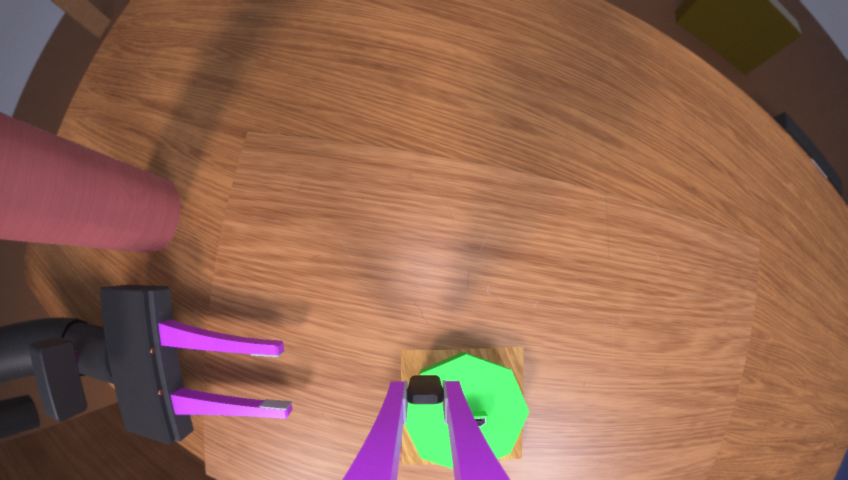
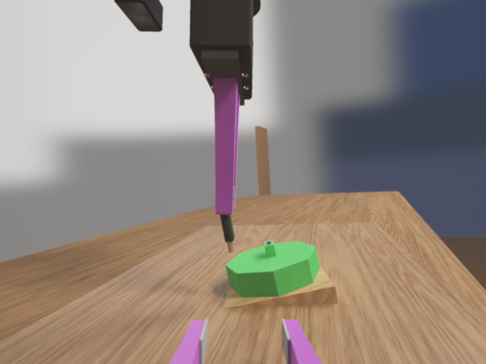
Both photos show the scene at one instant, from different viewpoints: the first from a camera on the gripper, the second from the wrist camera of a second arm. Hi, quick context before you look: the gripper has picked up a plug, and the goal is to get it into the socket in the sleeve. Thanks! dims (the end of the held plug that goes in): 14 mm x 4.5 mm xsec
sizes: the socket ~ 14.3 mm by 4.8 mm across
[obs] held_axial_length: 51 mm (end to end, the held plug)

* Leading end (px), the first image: [425, 378]
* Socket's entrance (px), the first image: [473, 422]
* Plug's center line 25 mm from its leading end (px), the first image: [425, 387]
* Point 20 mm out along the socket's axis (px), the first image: [478, 432]
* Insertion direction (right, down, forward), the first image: [0.02, 0.26, 0.97]
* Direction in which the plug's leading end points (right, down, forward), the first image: [0.00, 0.23, 0.97]
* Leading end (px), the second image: [232, 250]
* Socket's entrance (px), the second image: [268, 242]
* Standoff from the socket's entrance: 7.6 mm
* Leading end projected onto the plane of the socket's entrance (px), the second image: [234, 259]
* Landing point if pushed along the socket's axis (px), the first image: [425, 376]

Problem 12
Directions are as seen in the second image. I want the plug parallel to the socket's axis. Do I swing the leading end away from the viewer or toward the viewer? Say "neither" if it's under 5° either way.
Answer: neither

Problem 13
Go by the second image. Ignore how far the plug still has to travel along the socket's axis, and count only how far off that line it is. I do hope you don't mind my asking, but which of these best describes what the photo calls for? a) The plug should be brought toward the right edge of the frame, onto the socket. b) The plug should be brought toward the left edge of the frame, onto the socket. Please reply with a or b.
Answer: a

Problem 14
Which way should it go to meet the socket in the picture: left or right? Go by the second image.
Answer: Right

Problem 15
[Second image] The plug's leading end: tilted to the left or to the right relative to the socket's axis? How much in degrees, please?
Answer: 2° left

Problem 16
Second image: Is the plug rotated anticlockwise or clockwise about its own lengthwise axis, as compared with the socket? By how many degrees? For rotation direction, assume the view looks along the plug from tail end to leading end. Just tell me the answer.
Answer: 0°

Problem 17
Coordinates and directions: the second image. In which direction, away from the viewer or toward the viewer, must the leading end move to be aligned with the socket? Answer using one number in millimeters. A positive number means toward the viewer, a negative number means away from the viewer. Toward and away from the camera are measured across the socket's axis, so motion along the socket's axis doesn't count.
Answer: -28.0

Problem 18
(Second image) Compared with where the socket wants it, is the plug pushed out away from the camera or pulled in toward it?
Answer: Pulled in
